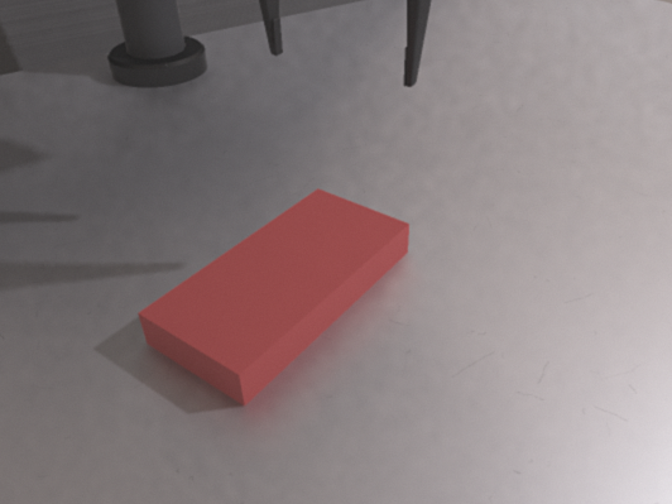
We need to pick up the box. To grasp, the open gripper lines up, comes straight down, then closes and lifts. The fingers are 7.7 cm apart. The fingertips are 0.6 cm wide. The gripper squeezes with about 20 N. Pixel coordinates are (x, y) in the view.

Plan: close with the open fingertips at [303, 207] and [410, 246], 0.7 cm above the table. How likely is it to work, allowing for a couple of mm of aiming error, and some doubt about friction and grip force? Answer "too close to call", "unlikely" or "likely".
likely
